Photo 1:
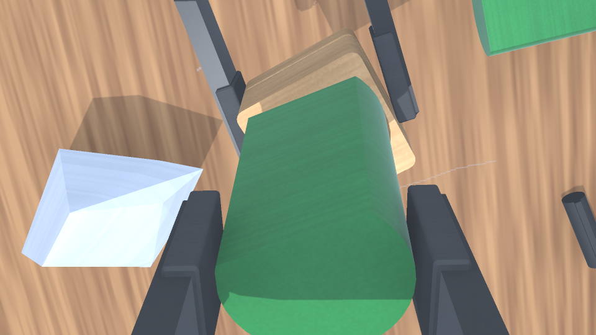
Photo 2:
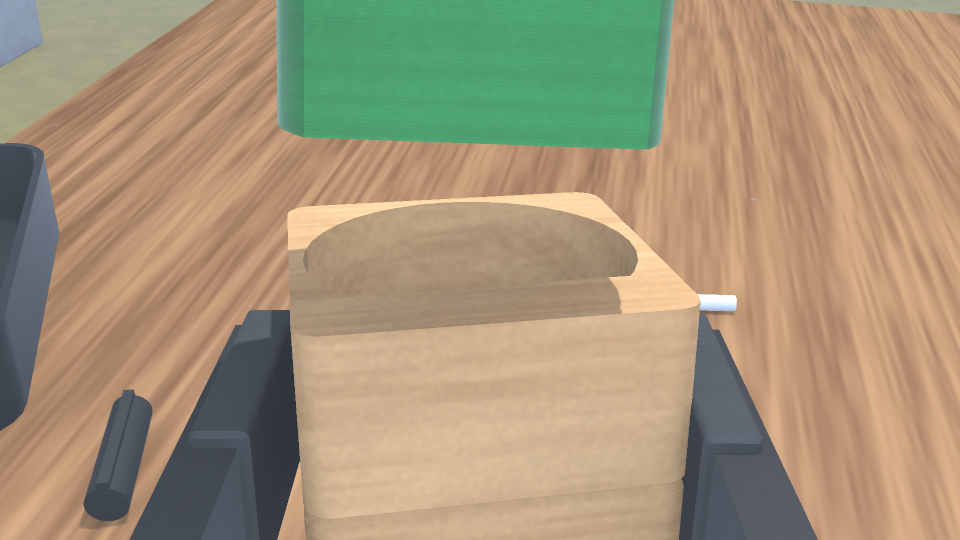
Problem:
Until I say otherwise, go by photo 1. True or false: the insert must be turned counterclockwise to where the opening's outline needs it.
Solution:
True
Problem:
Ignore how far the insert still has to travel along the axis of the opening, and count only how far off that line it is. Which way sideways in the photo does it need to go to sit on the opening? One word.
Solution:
right
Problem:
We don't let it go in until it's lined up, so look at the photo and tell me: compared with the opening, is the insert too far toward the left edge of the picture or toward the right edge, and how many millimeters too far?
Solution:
Toward the left edge, 2.6 mm
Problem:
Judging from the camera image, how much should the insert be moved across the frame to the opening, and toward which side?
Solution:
2.6 mm toward the right
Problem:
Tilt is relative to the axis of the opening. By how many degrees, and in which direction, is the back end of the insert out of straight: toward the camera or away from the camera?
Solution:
5°, away from the camera
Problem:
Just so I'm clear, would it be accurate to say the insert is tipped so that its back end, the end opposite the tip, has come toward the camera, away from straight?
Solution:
No
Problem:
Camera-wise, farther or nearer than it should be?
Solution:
Nearer
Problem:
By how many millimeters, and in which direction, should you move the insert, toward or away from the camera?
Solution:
9.1 mm away from the camera
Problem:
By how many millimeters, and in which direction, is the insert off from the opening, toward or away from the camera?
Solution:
9.1 mm toward the camera
